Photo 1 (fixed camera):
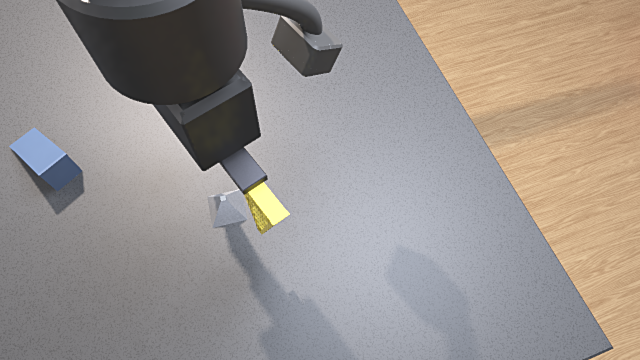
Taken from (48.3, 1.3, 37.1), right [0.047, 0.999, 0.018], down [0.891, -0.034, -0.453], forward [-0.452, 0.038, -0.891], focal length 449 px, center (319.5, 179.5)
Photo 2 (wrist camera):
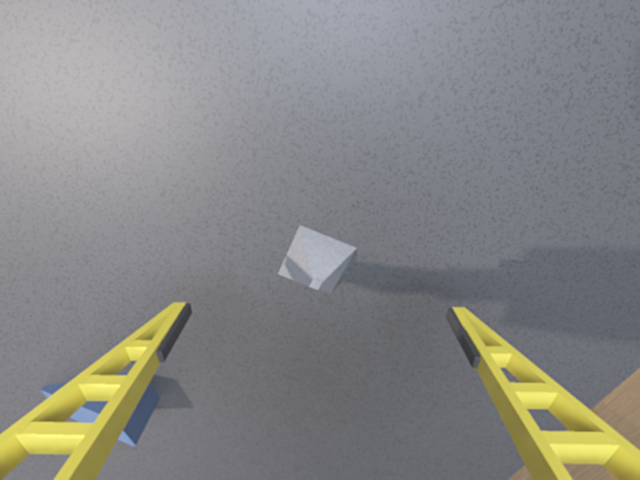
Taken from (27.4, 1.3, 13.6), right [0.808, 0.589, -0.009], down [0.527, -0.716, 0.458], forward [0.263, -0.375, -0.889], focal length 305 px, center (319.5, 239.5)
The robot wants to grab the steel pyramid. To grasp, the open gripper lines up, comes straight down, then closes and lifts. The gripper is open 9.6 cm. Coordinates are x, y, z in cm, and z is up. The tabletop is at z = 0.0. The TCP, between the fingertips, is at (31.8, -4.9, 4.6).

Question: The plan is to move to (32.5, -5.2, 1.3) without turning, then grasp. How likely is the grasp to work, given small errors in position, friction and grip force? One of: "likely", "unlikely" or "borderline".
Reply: unlikely

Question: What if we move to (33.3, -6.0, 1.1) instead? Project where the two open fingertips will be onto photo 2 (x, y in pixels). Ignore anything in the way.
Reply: (236, 290) and (426, 294)

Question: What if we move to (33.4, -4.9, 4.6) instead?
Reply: (228, 326) and (474, 330)
